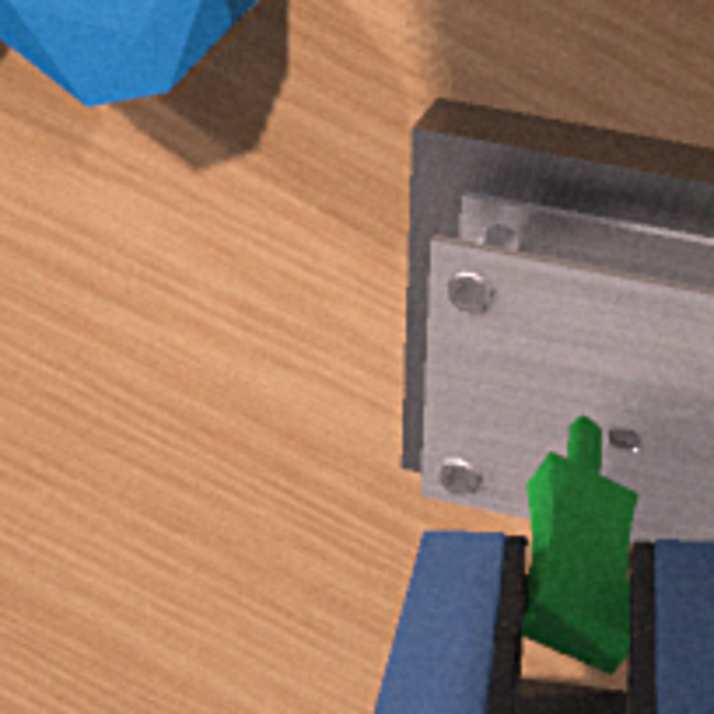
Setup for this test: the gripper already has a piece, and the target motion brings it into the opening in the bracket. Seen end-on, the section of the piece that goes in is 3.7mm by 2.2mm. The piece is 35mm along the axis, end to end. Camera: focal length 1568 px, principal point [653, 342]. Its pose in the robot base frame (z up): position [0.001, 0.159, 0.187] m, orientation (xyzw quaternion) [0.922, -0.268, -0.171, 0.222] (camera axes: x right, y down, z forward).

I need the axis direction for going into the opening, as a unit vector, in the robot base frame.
[0.00, 0.00, -1.00]
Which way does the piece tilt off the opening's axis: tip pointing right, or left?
left
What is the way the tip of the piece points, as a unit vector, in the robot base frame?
[-0.16, 0.14, -0.98]
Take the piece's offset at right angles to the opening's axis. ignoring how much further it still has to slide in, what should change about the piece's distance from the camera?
make it farther
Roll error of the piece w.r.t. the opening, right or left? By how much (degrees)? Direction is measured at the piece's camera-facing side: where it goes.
Can't tell exactly from this view: probably between 17° right and 53° right. I'd look again from closer, or from another side.
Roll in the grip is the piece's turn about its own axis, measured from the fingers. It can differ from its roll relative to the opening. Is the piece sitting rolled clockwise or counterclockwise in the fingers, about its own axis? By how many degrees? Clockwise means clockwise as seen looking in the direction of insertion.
Can't tell exactly from this view: somewhere between 34° clockwise and 2° counterclockwise. A closer look or another angle would help.
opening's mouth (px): [624, 440]
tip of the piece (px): [585, 420]
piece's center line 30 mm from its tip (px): [577, 599]
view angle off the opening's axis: 36°
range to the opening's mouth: 20.1 cm
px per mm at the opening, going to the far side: 6.3
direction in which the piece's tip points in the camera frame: [-0.01, -0.53, 0.85]
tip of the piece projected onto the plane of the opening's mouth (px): [624, 331]
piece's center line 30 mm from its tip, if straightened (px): [513, 590]
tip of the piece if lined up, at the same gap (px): [588, 535]
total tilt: 12°
